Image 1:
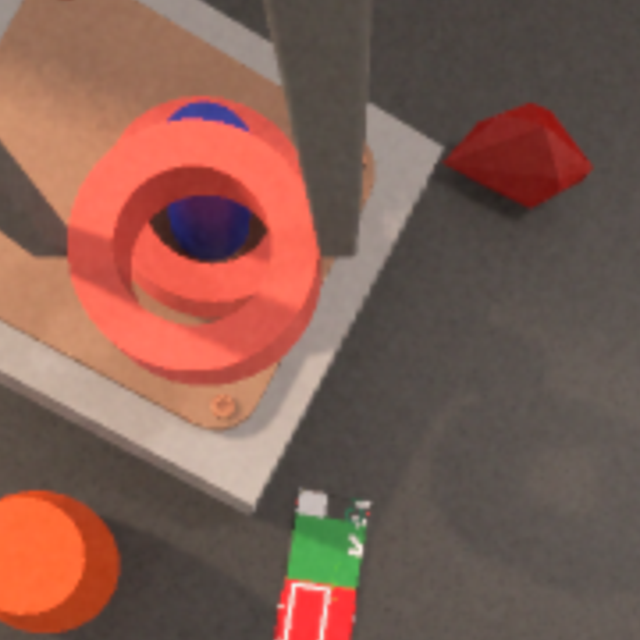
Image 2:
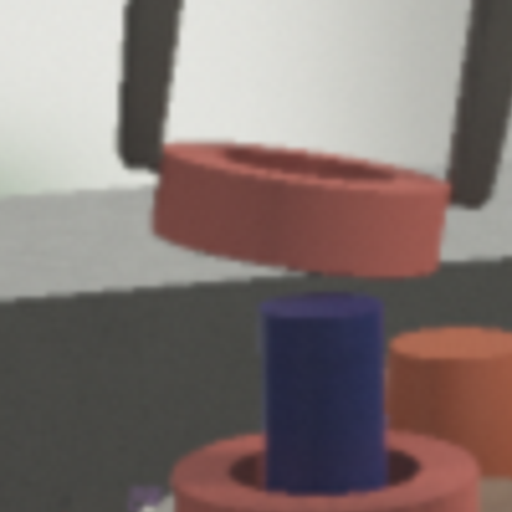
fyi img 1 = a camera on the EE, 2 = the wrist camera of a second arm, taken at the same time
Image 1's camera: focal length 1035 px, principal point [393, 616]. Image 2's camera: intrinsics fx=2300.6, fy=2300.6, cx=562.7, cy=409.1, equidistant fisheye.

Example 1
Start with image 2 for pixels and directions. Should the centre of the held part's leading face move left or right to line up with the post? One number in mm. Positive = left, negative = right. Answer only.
-3.3
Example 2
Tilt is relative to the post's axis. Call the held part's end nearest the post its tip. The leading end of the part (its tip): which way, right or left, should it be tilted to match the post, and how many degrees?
Right, 9°
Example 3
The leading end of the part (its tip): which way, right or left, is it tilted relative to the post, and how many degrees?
Left, 9°
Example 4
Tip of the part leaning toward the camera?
Yes
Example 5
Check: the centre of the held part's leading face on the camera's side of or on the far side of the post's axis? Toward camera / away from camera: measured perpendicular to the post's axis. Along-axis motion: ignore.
Far side
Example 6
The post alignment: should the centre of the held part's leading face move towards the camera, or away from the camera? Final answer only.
Towards
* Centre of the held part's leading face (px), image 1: [205, 269]
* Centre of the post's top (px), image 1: [207, 147]
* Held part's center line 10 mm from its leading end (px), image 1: [193, 247]
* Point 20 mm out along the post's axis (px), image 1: [205, 85]
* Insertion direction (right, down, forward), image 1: [-0.16, 0.01, 0.99]
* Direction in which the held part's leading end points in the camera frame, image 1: [0.00, 0.00, 1.00]
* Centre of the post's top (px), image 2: [320, 305]
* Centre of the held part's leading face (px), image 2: [293, 248]
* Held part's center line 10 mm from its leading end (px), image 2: [304, 173]
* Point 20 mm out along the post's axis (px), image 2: [317, 143]
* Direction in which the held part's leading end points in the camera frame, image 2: [-0.15, 0.97, 0.20]
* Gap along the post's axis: 3.2 mm
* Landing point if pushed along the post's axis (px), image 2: [294, 272]
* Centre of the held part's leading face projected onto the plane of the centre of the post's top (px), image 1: [205, 275]
